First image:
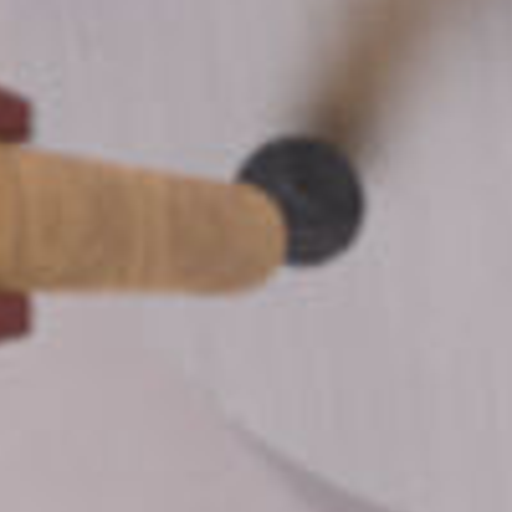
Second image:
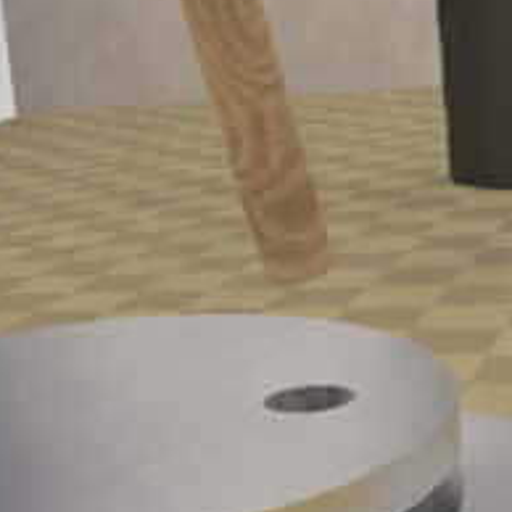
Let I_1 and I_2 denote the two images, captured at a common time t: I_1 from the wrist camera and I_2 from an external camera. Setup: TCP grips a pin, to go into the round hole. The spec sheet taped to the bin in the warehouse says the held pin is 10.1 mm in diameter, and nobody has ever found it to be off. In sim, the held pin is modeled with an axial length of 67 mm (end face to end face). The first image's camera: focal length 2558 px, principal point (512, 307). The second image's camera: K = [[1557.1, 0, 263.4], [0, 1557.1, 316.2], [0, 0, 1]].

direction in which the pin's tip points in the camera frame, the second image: [0.27, 0.87, 0.41]
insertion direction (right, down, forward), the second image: [0.09, 0.97, 0.24]
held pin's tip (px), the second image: (300, 269)
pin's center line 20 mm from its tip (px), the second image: (260, 135)
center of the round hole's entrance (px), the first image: (298, 202)

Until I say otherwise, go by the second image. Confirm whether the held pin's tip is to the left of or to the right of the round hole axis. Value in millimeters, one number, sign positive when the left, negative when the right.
0

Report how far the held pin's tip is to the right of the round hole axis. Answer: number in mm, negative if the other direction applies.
0
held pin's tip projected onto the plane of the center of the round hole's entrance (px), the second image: (312, 402)
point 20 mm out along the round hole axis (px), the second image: (296, 260)
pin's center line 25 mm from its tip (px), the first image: (141, 231)
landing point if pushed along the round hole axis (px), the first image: (283, 191)

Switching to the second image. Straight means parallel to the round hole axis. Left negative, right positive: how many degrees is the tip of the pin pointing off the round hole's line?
10°

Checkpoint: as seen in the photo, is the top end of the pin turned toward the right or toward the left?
left

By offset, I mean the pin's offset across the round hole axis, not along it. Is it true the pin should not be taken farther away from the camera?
No

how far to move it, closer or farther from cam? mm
farther, 2 mm
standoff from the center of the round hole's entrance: 19 mm
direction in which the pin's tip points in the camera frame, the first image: [0.17, 0.00, 0.98]

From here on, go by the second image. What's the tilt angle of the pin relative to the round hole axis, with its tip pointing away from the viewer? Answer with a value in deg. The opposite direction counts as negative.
12

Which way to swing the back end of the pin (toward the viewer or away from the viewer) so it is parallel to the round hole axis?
away
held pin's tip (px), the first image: (230, 239)
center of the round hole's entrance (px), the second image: (309, 398)

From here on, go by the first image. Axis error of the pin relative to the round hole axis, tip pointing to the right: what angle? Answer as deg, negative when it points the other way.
1
